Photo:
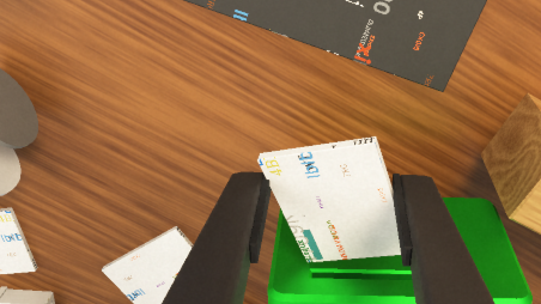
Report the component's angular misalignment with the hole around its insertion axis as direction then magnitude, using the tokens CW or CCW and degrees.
CW 10
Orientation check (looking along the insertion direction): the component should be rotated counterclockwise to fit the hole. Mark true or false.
True
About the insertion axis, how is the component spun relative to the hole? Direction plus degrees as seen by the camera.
CW 10°
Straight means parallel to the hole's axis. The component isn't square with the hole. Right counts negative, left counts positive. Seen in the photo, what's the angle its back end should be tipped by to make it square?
-17°
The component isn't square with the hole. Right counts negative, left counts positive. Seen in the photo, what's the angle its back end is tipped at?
17°
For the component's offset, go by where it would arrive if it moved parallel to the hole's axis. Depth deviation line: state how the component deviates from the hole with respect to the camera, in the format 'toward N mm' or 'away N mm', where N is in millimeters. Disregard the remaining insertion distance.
away 1.3 mm
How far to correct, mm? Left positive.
-1.8 mm
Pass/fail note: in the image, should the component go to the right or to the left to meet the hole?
To the right
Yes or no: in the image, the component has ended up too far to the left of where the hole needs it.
Yes
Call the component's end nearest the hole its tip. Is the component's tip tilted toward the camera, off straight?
No.
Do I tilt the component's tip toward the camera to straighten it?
Yes.
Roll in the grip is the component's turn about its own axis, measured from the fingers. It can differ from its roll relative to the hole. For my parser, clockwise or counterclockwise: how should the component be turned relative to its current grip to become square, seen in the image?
counterclockwise
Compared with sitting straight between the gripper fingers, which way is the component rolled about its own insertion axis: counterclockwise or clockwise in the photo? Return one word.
clockwise
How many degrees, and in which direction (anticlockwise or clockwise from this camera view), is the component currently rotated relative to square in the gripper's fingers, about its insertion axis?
8°, clockwise
